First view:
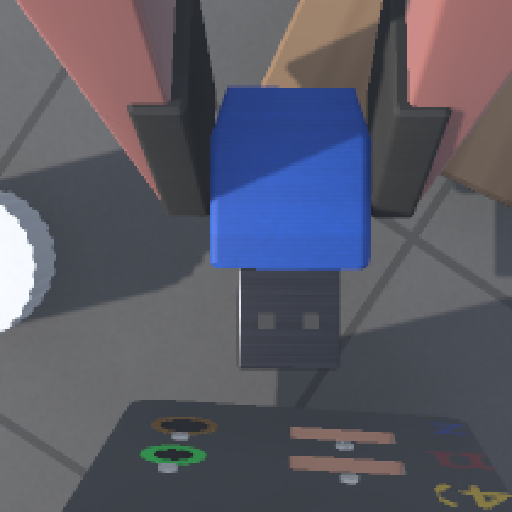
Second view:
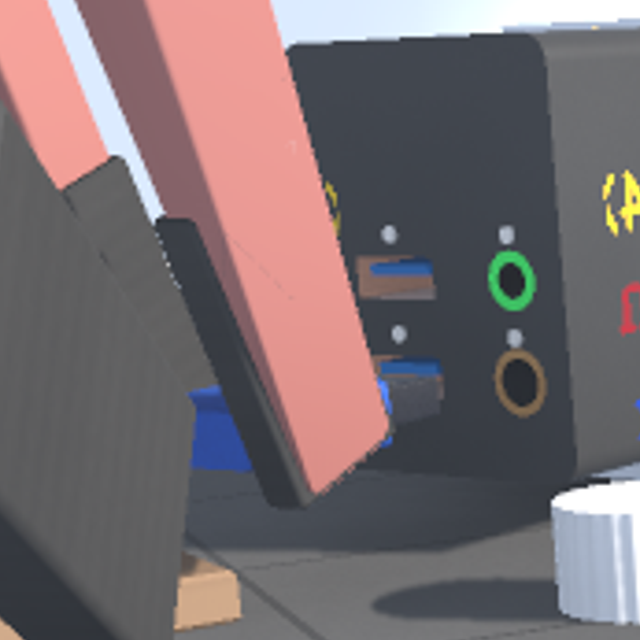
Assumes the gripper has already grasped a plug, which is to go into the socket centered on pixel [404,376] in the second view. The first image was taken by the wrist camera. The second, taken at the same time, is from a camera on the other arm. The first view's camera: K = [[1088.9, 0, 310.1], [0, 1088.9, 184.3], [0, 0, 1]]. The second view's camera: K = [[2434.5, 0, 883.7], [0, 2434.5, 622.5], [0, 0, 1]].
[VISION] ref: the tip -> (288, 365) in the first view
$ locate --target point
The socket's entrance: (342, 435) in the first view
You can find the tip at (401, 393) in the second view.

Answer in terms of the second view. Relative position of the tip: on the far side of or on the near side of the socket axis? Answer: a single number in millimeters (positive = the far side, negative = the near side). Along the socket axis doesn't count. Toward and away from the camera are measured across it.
-7

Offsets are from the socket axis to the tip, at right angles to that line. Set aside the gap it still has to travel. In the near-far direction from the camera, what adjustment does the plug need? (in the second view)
Move it farther from the camera.
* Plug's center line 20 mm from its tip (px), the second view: (282, 420)
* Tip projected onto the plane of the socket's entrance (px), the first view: (284, 430)
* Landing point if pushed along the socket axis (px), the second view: (446, 384)
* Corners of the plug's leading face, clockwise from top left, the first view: (239, 361), (338, 362), (339, 369), (237, 369)
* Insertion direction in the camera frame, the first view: [-0.06, 1.00, 0.04]

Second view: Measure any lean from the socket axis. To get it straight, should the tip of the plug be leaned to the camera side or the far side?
Lean it 3° to the camera side.

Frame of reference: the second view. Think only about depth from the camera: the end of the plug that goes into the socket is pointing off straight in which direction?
Away from the camera
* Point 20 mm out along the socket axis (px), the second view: (283, 401)
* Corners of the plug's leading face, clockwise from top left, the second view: (360, 373), (438, 376), (441, 414), (364, 410)
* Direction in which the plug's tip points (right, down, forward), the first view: [-0.01, 1.00, 0.04]
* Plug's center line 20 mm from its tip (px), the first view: (290, 198)
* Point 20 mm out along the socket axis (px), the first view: (353, 268)

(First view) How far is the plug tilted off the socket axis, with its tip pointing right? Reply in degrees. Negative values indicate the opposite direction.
+3

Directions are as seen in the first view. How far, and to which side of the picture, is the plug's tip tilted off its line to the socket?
3° to the right

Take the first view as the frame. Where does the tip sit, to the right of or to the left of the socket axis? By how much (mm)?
Left, 7 mm

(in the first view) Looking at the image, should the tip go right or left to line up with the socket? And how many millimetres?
Right, 7 mm
